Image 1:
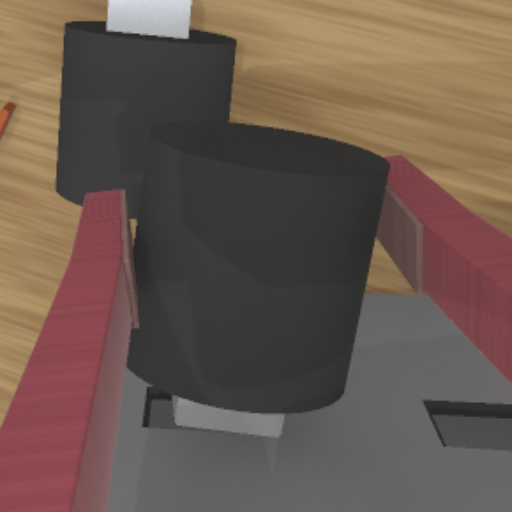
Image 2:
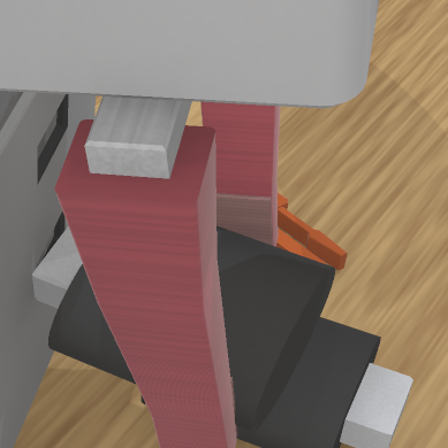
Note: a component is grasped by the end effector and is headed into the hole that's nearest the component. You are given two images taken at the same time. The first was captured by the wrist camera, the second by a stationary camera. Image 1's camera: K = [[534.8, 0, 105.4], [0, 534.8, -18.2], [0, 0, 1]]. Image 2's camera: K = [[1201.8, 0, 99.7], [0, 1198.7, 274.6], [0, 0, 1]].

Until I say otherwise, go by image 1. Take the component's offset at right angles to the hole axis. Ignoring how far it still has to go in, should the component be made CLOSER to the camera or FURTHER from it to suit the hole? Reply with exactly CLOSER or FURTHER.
FURTHER

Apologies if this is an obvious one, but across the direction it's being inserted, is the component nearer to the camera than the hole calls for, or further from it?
nearer

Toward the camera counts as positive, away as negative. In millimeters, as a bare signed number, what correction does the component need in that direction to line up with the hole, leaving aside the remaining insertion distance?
-4

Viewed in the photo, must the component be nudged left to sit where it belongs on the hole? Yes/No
Yes

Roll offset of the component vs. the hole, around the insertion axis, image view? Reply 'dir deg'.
ccw 9

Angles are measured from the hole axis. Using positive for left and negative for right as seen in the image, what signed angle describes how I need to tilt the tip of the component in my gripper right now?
-14°
